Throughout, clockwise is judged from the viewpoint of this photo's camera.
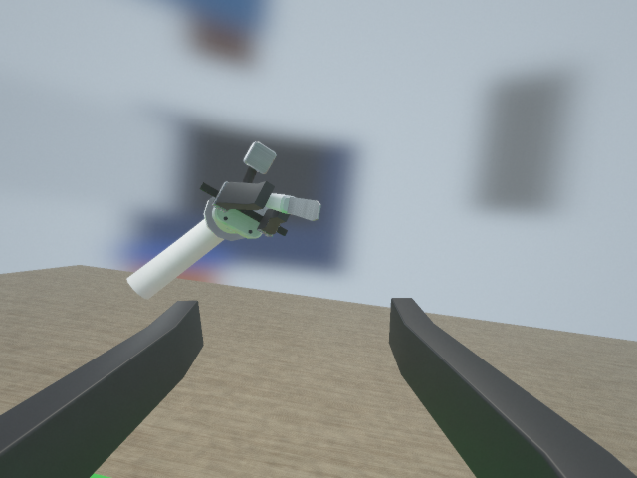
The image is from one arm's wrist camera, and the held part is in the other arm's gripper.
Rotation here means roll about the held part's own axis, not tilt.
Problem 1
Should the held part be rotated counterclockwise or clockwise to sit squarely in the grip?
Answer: Clockwise
